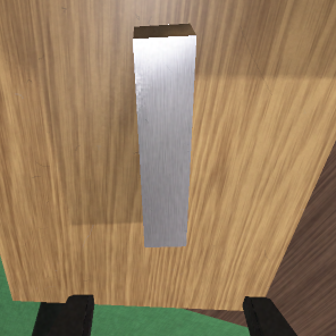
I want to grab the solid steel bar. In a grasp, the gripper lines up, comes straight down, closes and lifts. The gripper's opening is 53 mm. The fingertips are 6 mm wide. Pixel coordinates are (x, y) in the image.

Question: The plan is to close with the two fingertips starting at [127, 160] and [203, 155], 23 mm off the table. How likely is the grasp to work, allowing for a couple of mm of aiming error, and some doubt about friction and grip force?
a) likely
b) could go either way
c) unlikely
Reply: a
